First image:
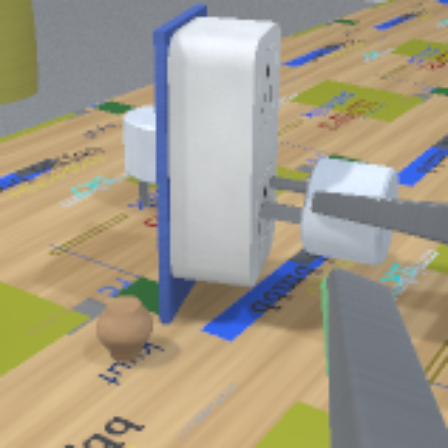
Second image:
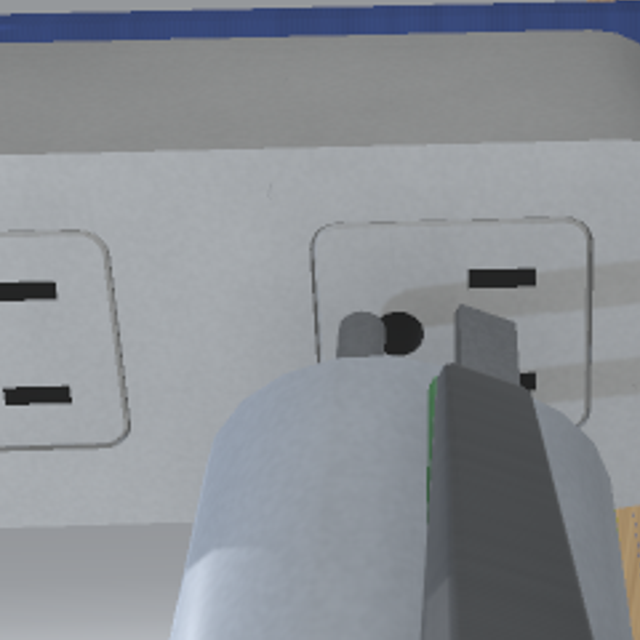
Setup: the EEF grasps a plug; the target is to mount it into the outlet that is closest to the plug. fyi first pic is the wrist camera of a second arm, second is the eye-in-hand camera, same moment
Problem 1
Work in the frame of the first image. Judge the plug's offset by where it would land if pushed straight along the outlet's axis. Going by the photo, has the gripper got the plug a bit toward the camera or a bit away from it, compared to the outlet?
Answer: A bit toward the camera, 2.0 mm.
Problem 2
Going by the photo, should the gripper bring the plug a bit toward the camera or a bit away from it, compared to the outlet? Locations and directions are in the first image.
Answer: A bit away from the camera, 2.0 mm.
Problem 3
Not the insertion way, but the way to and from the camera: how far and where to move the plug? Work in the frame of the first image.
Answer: 2.0 mm farther from the camera
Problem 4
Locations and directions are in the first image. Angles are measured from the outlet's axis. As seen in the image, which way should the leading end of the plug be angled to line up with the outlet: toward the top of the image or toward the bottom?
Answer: bottom
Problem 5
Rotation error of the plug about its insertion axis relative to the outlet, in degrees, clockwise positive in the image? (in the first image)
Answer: +25
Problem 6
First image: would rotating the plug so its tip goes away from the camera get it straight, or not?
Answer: no
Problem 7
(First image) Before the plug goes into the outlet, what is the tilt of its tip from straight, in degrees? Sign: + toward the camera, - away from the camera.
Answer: -7°
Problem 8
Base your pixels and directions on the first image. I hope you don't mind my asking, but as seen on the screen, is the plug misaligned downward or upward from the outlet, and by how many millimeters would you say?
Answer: Upward, 3.6 mm
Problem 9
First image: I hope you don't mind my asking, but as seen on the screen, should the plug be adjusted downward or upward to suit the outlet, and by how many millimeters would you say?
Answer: Downward, 3.6 mm
